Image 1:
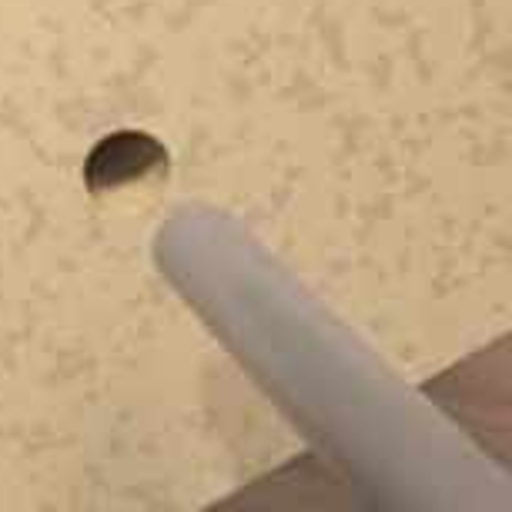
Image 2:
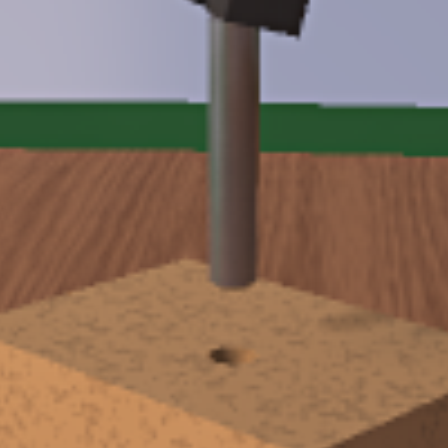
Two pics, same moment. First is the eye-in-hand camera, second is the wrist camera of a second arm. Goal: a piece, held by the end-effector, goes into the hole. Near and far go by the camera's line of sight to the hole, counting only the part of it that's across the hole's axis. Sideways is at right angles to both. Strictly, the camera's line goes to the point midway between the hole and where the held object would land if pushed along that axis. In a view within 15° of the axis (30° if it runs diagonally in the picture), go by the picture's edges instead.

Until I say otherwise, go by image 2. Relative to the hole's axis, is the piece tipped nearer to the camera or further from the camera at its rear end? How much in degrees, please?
0.0°
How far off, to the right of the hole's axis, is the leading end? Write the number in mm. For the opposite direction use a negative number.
0
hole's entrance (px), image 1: (126, 170)
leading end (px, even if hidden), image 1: (194, 242)
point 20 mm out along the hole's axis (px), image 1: (277, 329)
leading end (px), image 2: (233, 283)
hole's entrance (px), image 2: (232, 355)
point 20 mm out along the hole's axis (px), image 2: (233, 211)
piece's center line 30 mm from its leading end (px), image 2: (233, 59)
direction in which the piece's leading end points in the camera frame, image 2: [0.02, 0.95, 0.32]
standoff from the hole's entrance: 10 mm
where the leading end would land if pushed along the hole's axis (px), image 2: (232, 355)
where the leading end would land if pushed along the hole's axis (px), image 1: (126, 171)
